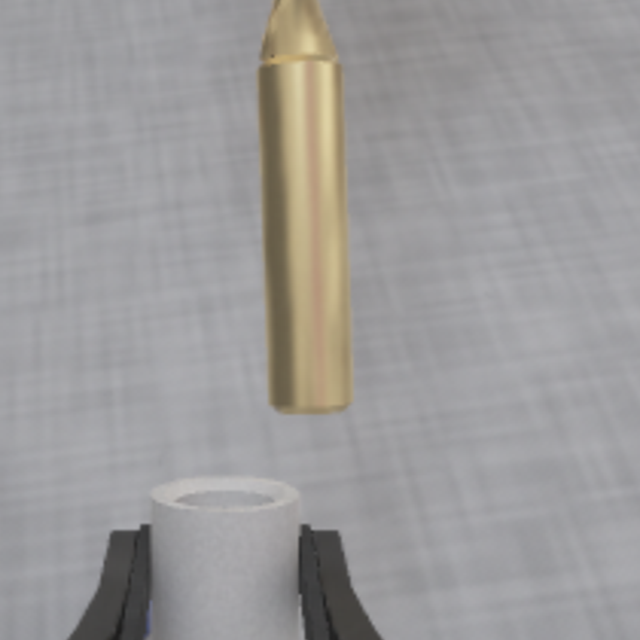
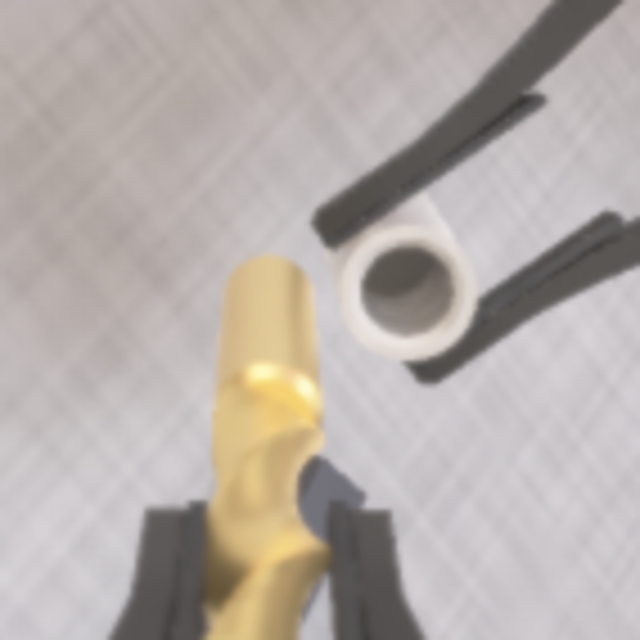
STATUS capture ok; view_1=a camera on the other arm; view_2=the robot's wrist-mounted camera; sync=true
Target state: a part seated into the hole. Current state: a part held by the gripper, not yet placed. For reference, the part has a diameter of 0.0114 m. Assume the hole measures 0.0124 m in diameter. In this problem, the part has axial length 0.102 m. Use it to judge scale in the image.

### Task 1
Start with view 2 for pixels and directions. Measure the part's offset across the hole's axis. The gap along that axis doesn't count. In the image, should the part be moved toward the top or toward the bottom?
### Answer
Bottom
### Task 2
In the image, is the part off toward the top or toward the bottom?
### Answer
Top
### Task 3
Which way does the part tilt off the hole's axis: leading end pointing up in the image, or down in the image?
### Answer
Up
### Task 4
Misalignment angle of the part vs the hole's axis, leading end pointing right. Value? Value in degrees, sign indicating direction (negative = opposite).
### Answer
1
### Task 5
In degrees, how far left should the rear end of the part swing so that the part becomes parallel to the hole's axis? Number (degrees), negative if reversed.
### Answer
-1
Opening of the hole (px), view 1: [225, 492]
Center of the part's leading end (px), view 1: [311, 410]
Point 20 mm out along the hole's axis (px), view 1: [225, 328]
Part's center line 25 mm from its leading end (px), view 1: [304, 220]
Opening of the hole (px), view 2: [408, 293]
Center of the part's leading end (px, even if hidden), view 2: [268, 296]
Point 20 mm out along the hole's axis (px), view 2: [424, 329]
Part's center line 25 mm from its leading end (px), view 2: [268, 357]
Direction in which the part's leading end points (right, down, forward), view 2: [0.01, -0.24, 0.97]
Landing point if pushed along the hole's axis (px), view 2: [267, 283]
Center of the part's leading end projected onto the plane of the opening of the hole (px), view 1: [310, 466]
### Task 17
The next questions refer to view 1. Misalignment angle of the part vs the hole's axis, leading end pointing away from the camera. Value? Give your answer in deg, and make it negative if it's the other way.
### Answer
-3
